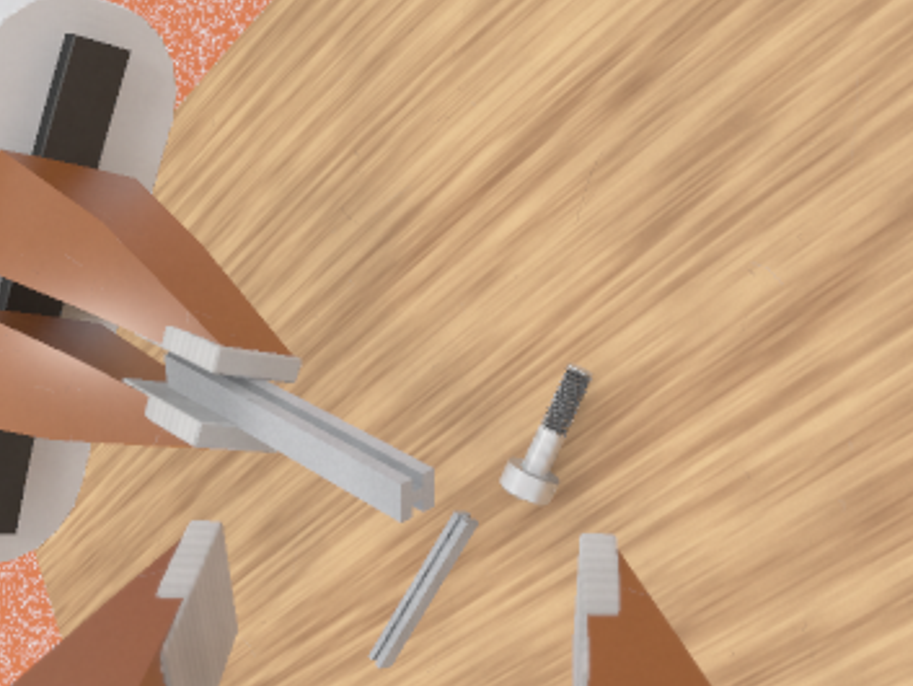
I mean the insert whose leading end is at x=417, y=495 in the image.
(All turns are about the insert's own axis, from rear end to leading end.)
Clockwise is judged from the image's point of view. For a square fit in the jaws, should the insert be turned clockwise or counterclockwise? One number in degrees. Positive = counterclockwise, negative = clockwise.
-25
